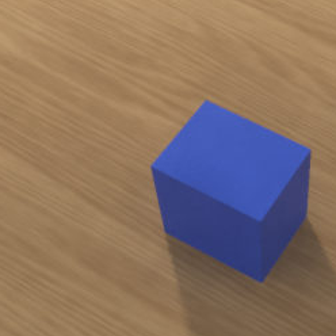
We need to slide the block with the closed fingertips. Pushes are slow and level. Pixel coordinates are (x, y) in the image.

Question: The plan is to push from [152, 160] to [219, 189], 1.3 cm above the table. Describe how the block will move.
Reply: It slides, and turns clockwise by about 5° (seen from above).
